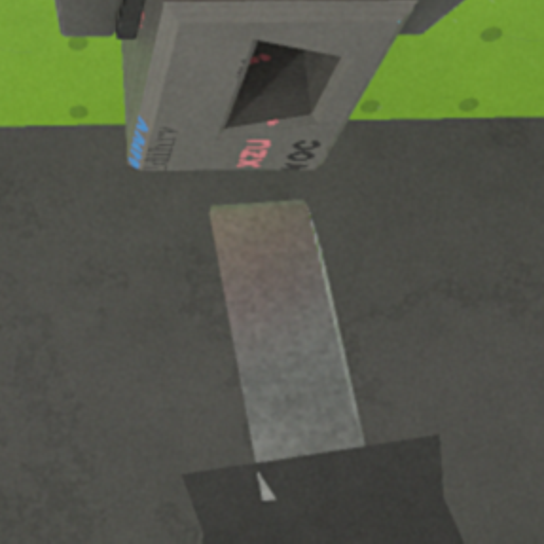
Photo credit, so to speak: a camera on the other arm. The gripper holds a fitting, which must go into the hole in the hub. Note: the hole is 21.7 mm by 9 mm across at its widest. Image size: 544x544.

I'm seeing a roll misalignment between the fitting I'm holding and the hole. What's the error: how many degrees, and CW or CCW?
18° CCW
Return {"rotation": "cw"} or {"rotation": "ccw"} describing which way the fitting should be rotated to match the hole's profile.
{"rotation": "cw"}
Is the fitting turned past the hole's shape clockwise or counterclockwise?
counterclockwise
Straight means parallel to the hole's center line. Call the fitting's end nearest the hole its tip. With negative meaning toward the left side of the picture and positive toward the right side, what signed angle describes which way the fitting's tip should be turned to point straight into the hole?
+5°
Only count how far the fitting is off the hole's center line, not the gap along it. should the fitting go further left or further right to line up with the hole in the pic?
further right
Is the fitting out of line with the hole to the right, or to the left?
left
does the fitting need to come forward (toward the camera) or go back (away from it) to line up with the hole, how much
back, 1.7 mm
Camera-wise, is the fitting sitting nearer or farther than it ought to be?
nearer
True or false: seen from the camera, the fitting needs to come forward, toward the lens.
False
